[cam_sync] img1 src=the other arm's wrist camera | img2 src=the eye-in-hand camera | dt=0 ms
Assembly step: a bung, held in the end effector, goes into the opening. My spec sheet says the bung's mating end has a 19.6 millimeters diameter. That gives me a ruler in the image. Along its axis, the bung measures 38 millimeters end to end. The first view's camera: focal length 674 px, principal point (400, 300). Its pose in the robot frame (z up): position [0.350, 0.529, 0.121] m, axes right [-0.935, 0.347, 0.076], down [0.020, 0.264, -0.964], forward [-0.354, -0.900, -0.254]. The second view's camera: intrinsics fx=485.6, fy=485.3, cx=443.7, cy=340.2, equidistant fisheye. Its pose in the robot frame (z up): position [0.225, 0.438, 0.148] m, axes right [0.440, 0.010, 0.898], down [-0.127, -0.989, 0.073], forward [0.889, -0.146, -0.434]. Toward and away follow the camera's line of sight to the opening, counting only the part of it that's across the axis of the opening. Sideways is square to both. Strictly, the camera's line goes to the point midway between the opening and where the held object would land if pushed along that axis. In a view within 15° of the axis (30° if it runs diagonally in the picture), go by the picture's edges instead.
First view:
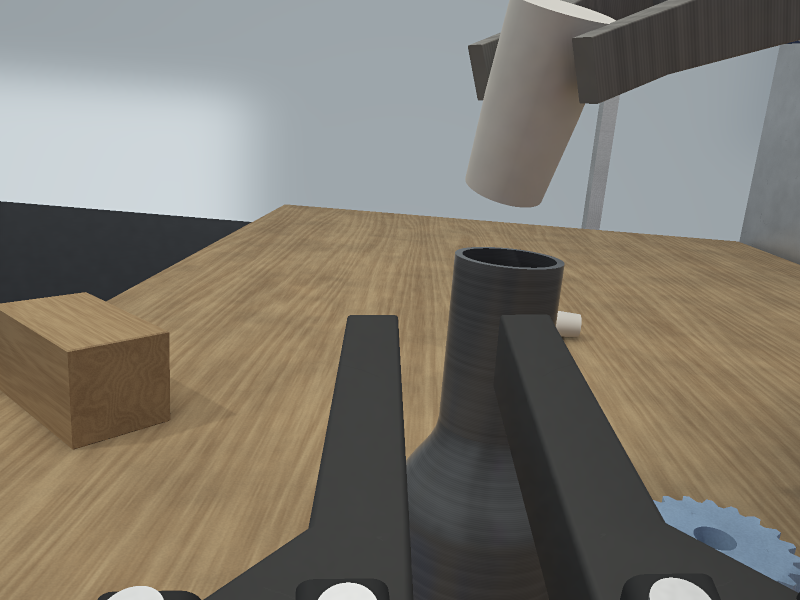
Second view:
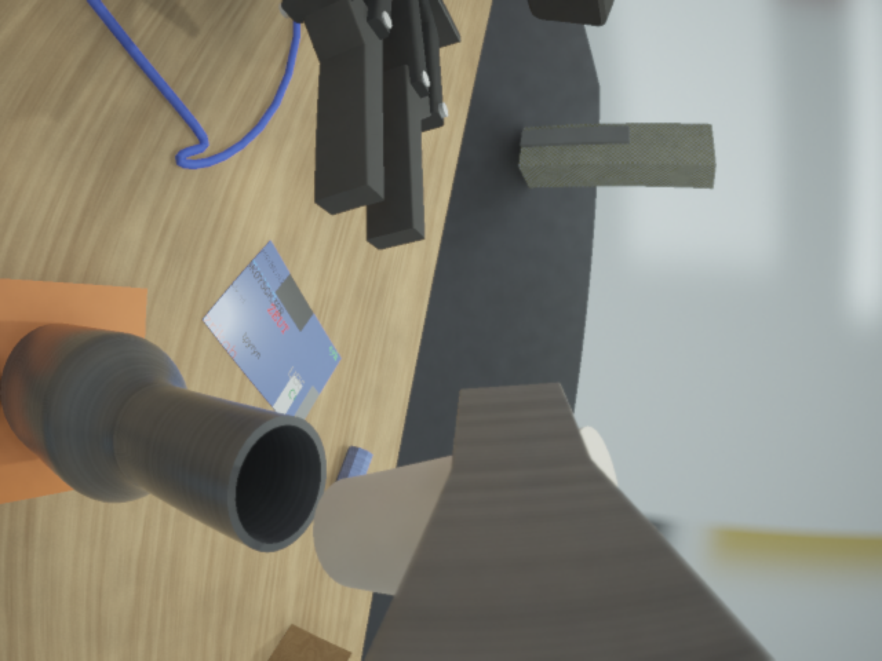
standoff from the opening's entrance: 14.1 mm
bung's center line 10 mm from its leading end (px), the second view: (406, 531)
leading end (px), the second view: (355, 532)
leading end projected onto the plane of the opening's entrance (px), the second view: (287, 508)
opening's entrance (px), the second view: (281, 485)
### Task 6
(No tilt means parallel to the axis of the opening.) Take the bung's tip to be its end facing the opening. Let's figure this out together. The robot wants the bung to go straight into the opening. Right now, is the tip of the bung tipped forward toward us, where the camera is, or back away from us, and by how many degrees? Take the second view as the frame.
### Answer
Back away from us, 14 degrees.
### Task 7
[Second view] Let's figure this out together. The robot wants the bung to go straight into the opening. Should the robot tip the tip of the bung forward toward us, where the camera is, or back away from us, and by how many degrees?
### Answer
Forward toward us, 14 degrees.
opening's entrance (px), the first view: (509, 257)
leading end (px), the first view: (503, 189)
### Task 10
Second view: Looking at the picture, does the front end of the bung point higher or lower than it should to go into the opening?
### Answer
lower
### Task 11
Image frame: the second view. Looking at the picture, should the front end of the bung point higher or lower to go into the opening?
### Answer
higher
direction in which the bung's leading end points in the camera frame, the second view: [-0.83, 0.25, 0.50]
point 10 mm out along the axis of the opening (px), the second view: (328, 501)
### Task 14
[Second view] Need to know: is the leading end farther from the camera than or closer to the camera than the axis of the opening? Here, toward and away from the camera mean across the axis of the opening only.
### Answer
farther
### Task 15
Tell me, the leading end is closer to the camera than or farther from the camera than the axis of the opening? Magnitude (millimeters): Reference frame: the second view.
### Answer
3.3 mm farther
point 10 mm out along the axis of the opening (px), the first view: (514, 211)
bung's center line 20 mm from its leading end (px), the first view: (533, 98)
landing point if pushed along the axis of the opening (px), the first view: (496, 253)
